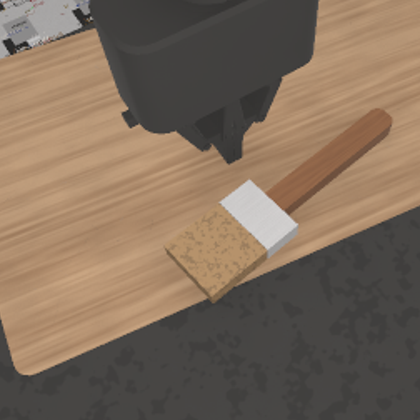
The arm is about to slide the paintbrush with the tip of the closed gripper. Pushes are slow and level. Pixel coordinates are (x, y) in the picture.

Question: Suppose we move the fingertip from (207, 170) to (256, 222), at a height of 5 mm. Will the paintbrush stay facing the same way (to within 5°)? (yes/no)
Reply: no
